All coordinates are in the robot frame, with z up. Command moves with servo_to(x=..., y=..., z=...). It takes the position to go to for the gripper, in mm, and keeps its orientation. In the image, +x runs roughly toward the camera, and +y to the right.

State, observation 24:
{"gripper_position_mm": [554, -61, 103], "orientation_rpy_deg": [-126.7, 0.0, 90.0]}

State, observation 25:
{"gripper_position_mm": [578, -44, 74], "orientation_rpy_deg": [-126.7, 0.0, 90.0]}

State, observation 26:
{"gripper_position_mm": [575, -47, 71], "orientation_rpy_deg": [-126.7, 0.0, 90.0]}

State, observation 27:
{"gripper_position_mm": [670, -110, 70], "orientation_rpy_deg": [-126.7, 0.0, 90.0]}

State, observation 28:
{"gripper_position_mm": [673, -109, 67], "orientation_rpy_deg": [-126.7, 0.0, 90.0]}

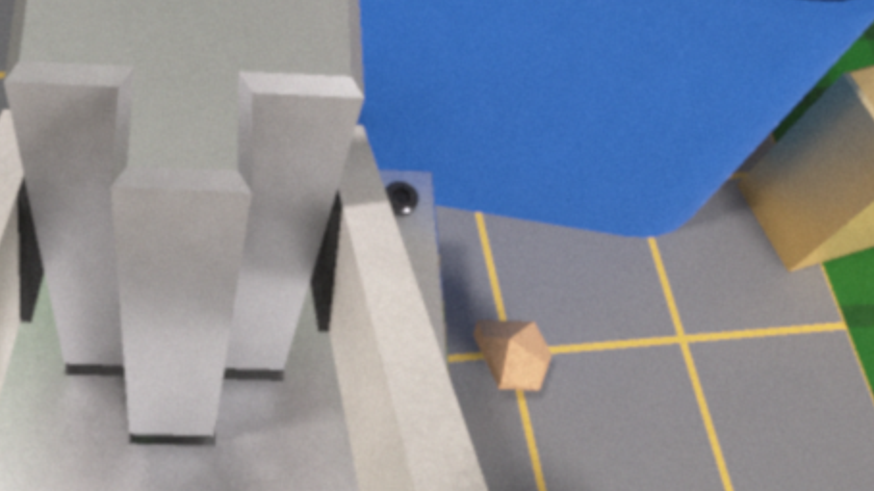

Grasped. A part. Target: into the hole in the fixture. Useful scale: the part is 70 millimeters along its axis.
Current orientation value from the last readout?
[-126.7, 0.0, 90.0]

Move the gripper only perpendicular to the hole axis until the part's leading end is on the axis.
servo_to(x=673, y=-109, z=67)

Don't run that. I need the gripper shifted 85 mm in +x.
servo_to(x=758, y=-109, z=67)
